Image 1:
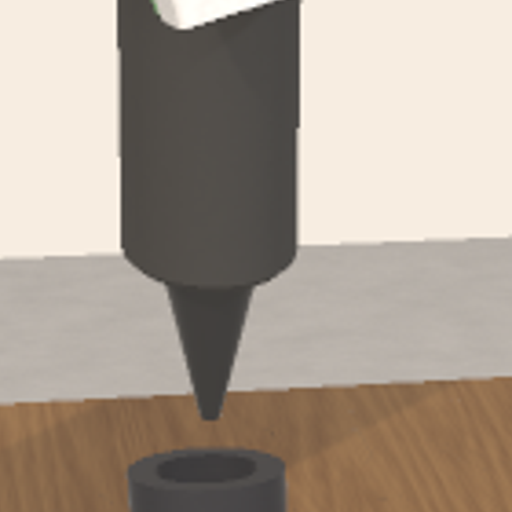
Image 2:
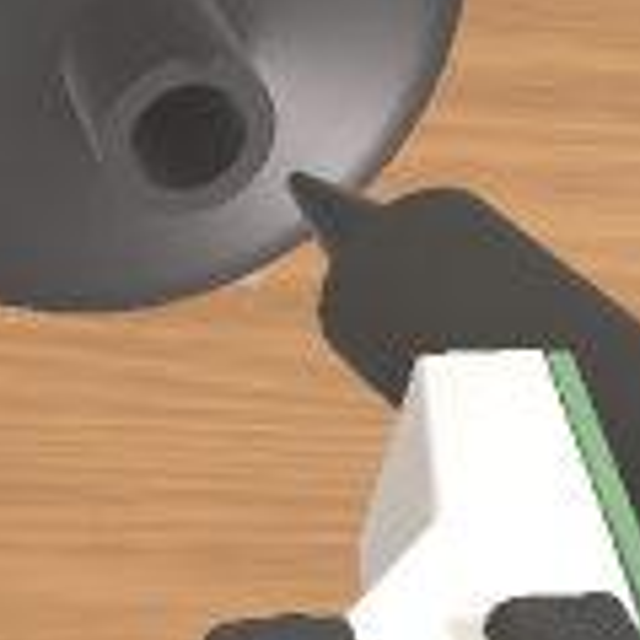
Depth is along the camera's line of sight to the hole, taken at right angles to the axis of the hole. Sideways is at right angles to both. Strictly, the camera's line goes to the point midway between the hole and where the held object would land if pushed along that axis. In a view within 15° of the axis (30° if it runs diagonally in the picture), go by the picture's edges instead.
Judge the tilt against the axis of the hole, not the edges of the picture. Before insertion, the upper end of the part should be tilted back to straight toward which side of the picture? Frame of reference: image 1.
Left
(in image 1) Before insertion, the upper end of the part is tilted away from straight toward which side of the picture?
Right
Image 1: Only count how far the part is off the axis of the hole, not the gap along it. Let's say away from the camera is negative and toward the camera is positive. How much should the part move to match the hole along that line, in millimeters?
-7.0 mm
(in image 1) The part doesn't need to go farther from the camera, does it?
Yes, it does.
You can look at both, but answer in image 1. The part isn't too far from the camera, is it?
No, it isn't.
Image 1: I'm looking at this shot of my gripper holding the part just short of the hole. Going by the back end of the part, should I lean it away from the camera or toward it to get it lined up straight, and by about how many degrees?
Away from the camera, 13.4°
